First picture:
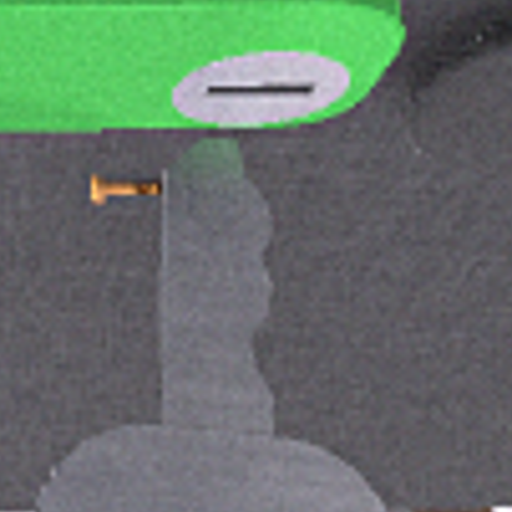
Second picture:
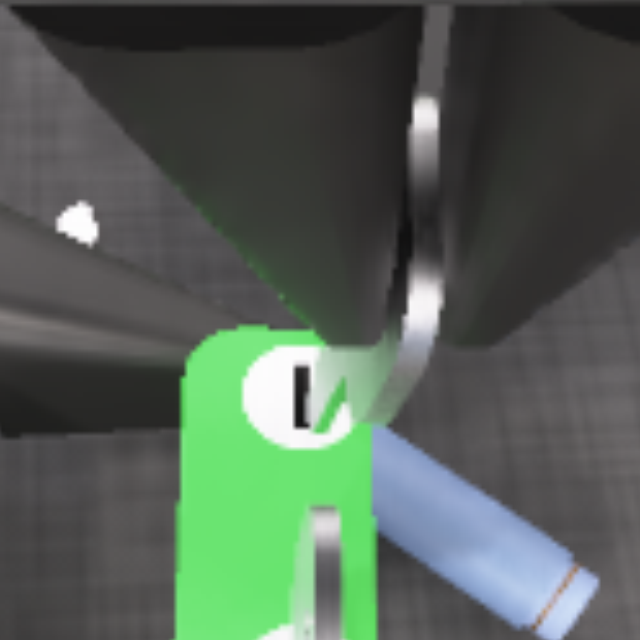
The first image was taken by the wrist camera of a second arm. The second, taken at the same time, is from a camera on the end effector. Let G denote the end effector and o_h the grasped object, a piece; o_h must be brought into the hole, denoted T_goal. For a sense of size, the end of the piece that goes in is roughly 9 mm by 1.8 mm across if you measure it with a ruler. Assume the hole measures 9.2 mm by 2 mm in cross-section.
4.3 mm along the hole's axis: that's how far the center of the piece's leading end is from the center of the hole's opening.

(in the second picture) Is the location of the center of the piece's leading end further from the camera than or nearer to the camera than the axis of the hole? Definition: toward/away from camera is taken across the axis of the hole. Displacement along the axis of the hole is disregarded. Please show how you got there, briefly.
The second picture: tip at [314, 407], hole at [301, 396]
The first picture: tip at [218, 141], hole at [259, 90]
Let g be the gap along the axis, d the offset away from the second picture's camera, and s the offset to the right in the second picture
s ≈ 1.8 mm
In the second picture it looks -1.1 mm out along the axis: 0.47 g + 0.88 d - 0.01 s = -1.1
In the first picture it looks 3.9 mm out along the axis: 0.91 g + 0.18 d + 0.36 s = 3.9
Solving: g = 4.3 mm, d = -3.5 mm
Answer: nearer

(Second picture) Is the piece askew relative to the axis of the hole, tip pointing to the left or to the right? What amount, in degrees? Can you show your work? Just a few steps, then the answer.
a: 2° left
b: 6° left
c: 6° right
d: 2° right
Tip at [314, 407]
50 mm back along its center line: [420, 201]
If it were straight, that would be at [367, 149]
The difference has a component of 61.3 px to the right
At about 11.32 px/mm, that's 61.3 / 11.32 = 5.4 mm
Its rear end leans asin(5.4 / 50) = 6° that way, so its tip points to the left
Answer: b

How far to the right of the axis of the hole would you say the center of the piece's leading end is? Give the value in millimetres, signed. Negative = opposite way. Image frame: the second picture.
1.8

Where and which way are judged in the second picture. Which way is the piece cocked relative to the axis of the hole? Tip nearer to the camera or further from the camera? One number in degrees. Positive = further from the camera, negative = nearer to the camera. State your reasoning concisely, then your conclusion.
If it were straight, the piece would be seen about 28° from end-on
It's seen about 24° from end-on
Its rear end leans 28 - 24 = 4° nearer to the camera, so its tip points further from the camera
Answer: 4
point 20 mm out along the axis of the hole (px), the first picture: [290, 319]
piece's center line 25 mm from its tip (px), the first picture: [214, 444]
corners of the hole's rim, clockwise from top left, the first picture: [208, 85], [315, 84], [309, 94], [204, 95]
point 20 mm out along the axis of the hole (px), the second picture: [317, 313]
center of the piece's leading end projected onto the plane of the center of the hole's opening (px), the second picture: [311, 423]
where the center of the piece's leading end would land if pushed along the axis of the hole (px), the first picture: [213, 96]

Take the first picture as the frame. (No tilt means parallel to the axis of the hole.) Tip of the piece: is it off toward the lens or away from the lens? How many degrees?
Toward the lens, 4°
